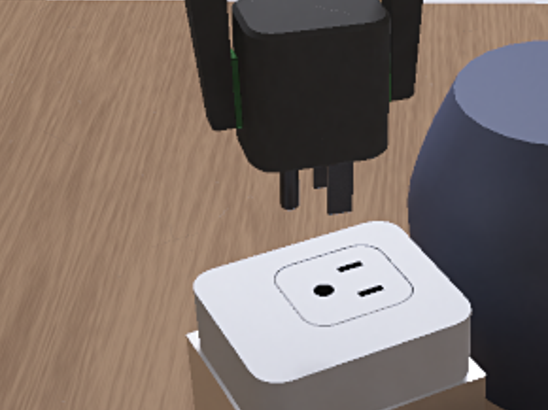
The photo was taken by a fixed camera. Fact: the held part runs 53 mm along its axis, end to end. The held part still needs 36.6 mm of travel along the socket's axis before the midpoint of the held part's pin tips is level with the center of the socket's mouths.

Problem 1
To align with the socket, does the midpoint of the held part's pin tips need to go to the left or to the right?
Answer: right
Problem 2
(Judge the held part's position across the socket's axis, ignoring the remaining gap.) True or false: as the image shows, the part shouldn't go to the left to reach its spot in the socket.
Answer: True
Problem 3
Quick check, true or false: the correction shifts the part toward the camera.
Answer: False
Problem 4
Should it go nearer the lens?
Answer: No
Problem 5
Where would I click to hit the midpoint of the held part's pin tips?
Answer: (312, 202)
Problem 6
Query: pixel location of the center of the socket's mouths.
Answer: (343, 284)
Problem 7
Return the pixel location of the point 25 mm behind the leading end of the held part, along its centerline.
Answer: (311, 115)
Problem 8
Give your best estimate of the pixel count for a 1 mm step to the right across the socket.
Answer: 3.7
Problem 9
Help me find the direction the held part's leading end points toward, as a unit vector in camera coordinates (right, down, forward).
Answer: [-0.04, 0.84, 0.55]
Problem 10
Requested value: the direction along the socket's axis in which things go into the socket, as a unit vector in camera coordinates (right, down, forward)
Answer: [-0.01, 0.82, 0.57]
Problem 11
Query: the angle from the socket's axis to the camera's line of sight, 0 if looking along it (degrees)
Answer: 53
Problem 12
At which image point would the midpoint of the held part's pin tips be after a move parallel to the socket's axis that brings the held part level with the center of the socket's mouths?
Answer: (318, 318)
